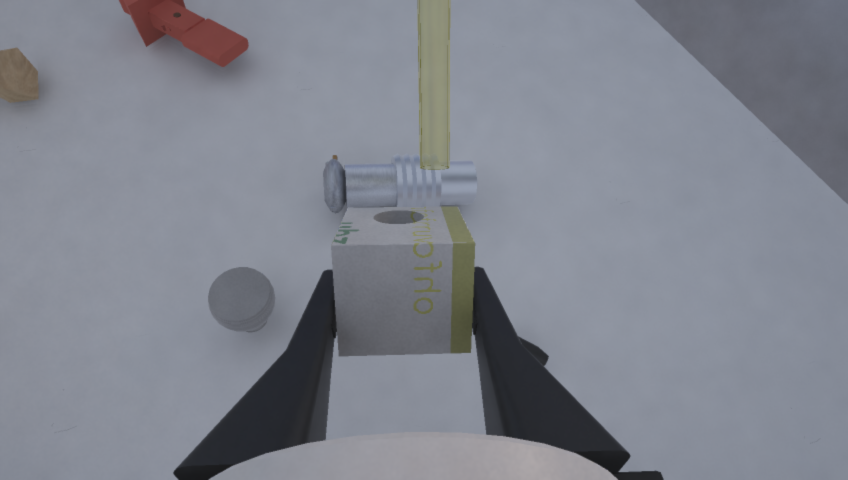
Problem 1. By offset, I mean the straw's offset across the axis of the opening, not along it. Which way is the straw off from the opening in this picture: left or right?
right

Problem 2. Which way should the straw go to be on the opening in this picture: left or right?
left

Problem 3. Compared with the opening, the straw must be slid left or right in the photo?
Left

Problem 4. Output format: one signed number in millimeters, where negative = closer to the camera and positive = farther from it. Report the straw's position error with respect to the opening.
13.8
